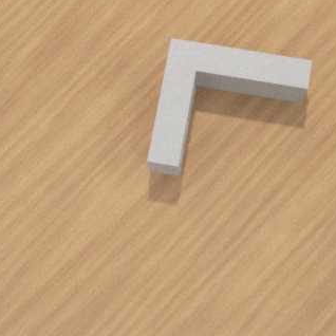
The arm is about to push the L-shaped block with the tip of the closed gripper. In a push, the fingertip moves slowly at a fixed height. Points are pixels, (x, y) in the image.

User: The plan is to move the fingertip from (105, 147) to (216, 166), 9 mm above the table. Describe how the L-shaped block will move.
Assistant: It slides, and turns counterclockwise by about 40° (seen from above).

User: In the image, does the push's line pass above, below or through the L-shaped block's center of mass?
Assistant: Below it
